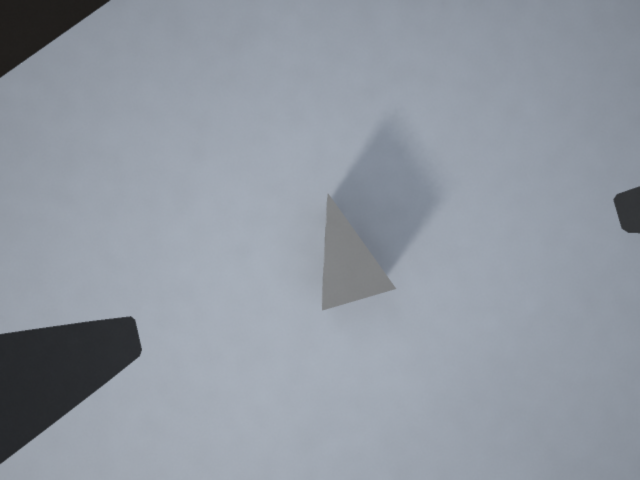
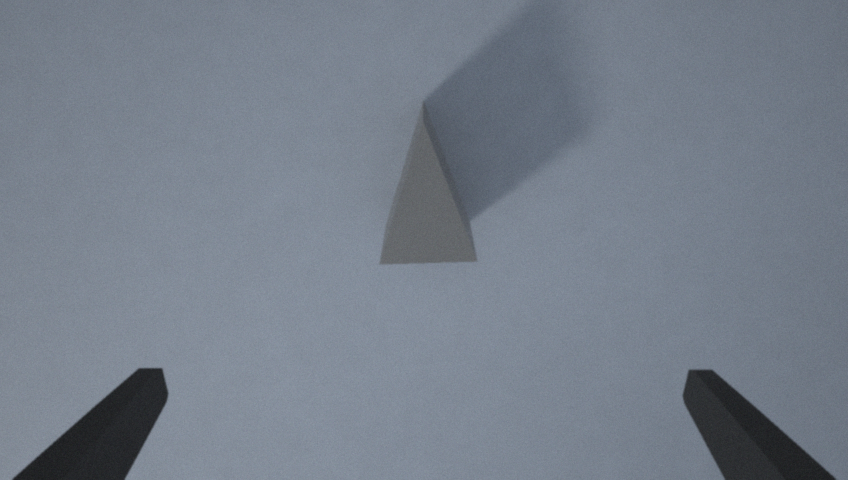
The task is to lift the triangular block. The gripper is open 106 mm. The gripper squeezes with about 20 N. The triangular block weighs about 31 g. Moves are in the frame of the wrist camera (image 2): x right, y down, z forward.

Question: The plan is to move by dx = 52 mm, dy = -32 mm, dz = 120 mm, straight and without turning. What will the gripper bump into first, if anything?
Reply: The triangular block

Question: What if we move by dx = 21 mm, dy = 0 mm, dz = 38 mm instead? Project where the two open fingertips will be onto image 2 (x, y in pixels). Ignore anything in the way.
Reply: (307, 346) and (694, 347)

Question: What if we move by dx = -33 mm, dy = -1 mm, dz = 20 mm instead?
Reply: (67, 355) and (506, 357)
